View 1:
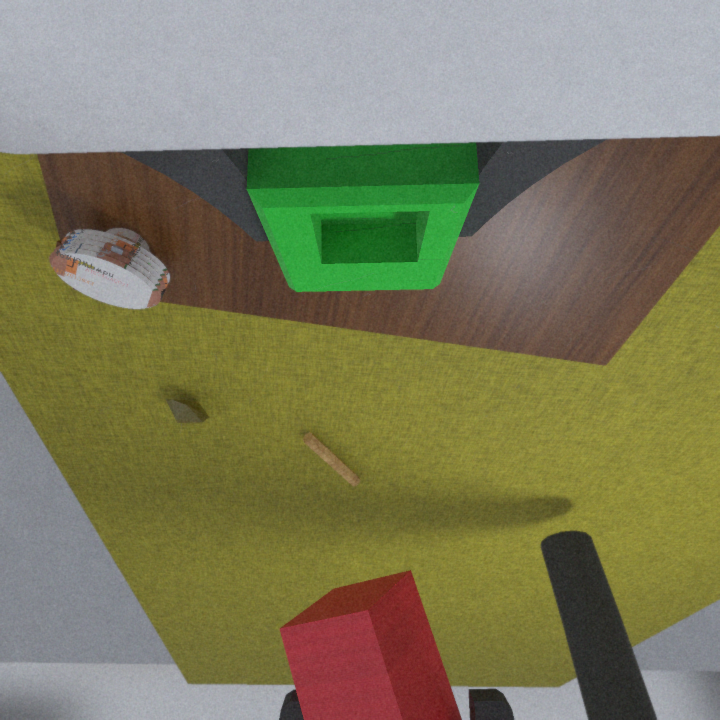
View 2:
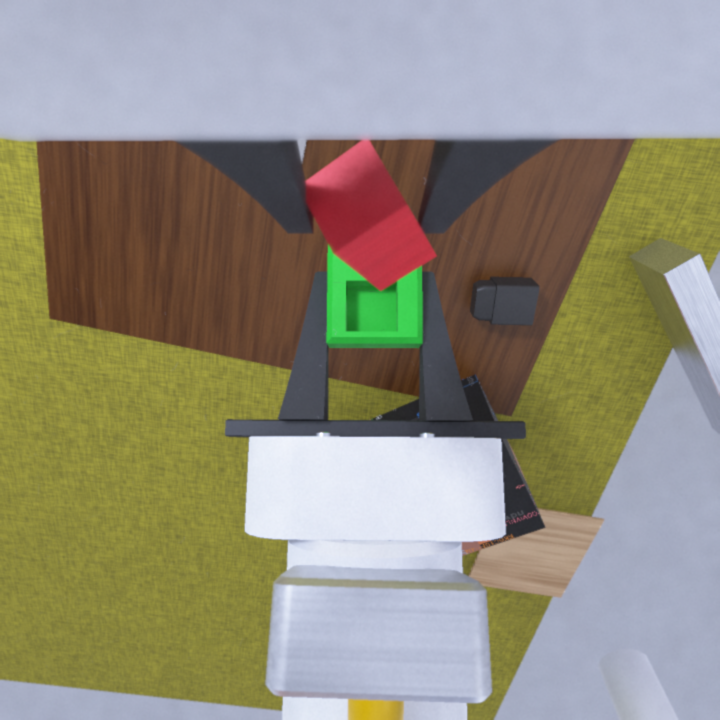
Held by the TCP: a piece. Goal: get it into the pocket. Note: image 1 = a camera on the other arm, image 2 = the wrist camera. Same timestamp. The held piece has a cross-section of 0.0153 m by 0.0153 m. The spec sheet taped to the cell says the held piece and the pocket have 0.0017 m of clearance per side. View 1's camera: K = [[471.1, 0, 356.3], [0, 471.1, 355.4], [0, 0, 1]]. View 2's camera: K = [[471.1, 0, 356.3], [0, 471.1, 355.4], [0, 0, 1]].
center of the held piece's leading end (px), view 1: (348, 597)
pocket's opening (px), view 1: (369, 240)
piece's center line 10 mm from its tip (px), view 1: (370, 668)
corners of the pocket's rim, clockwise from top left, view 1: (310, 213), (430, 210), (417, 261), (321, 264)
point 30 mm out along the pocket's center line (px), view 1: (373, 411)
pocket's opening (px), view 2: (371, 305)
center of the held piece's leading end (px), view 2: (393, 247)
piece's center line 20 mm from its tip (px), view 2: (367, 216)
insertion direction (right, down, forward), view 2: [0.02, 0.10, 0.99]
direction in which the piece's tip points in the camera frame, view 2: [0.33, 0.09, 0.94]
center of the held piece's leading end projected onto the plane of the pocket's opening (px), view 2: (383, 301)
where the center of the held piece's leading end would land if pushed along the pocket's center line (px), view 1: (345, 245)
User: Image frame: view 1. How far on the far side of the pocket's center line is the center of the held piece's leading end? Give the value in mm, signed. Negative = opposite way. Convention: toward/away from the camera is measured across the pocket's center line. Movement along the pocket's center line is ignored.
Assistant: +1.8
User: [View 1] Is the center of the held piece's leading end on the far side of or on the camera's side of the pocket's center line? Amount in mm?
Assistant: far side, 1.8 mm
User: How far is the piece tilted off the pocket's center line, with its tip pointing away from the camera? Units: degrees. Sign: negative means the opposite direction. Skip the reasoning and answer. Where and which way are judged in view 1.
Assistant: +1
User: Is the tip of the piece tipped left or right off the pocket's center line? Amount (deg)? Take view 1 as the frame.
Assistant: left, 18 degrees
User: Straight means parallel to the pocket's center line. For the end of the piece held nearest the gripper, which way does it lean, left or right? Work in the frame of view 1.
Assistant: right
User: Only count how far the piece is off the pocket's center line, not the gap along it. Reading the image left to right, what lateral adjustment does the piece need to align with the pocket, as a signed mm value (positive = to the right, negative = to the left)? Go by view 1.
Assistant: +4.3 mm
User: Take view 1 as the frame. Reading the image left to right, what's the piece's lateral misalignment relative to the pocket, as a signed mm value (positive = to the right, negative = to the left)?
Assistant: -4.3 mm
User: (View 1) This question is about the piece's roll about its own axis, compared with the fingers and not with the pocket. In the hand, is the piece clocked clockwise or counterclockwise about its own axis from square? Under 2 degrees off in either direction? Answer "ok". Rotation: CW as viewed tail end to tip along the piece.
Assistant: counterclockwise
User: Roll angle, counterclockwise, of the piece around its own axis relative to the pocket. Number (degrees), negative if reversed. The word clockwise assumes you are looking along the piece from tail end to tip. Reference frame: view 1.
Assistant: +28
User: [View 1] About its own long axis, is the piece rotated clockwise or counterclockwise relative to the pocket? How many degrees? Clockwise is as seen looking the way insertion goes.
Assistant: counterclockwise, 28 degrees
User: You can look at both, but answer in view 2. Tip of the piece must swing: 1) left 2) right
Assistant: 1
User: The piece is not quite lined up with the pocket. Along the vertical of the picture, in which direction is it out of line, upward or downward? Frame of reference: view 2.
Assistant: Upward
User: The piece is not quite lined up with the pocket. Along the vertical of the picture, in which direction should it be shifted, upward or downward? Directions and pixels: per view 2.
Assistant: Downward
